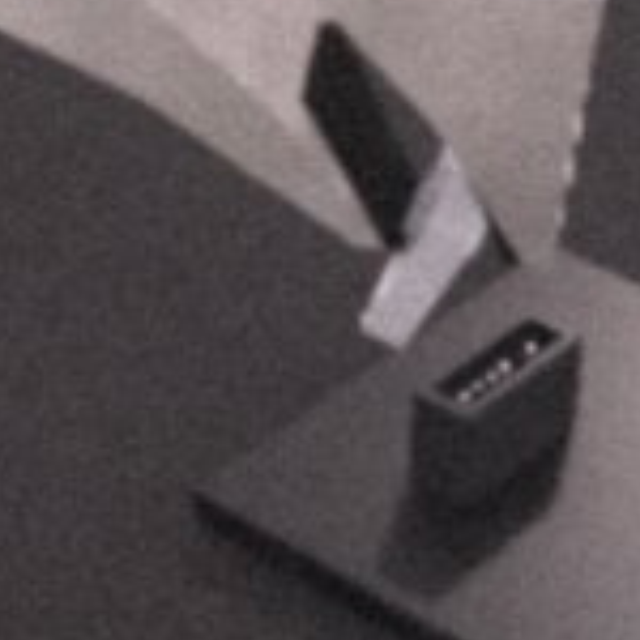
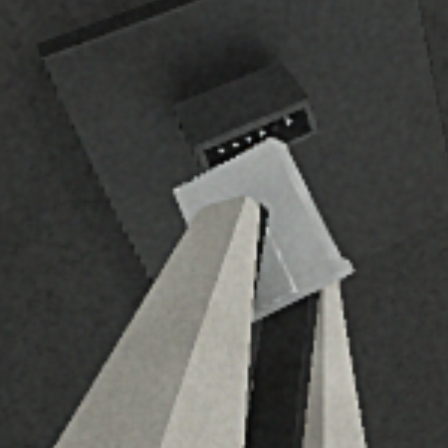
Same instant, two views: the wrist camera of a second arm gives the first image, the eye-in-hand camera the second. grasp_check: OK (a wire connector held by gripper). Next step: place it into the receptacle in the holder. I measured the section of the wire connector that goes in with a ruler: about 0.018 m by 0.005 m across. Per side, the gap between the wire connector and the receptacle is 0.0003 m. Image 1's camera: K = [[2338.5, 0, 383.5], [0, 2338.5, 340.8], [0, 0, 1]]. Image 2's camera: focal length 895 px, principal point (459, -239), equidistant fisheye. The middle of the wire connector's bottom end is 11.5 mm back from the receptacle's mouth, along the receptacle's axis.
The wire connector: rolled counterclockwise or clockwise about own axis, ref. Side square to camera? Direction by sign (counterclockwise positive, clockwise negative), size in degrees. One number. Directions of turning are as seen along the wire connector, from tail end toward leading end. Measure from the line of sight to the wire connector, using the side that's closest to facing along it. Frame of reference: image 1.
+8.3

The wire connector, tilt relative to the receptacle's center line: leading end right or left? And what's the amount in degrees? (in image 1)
Left, 20.3°

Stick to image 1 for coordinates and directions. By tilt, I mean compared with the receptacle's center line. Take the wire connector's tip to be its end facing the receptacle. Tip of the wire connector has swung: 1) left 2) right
1

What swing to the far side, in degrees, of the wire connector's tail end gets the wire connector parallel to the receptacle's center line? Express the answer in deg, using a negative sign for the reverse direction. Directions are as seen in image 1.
+21.5

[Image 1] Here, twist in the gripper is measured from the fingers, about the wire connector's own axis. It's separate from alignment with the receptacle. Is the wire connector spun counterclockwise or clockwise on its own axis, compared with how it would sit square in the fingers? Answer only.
Clockwise

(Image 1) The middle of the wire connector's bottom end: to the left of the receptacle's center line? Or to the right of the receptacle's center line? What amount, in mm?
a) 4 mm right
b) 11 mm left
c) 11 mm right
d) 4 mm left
b

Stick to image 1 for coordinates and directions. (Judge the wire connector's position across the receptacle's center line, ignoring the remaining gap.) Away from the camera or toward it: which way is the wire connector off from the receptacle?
toward

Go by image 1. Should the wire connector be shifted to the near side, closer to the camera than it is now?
No

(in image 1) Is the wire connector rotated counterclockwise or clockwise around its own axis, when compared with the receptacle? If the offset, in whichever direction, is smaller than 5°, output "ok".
Counterclockwise
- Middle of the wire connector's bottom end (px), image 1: (406, 280)
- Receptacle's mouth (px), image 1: (499, 360)
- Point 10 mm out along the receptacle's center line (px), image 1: (503, 288)
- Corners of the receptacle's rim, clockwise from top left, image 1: (428, 387), (528, 316), (567, 335), (467, 407)
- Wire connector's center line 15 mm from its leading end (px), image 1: (455, 207)
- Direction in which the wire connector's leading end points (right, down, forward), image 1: [-0.34, 0.49, 0.80]
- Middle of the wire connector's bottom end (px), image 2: (228, 166)
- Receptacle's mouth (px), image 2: (258, 141)
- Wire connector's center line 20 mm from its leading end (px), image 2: (282, 284)
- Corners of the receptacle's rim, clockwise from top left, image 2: (203, 150), (304, 107), (312, 131), (213, 174)
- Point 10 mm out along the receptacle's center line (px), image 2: (282, 176)
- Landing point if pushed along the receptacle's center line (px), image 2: (204, 124)
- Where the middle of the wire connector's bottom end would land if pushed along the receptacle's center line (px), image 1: (403, 363)

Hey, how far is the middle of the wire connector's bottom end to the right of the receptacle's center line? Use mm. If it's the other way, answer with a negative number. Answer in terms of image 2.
-6
